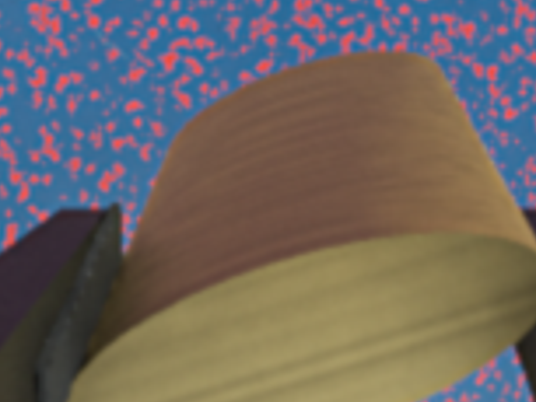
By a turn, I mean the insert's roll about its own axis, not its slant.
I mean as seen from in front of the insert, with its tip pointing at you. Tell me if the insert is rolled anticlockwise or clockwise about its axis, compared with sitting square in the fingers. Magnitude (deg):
Clockwise, 19°
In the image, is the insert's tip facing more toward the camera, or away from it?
Away
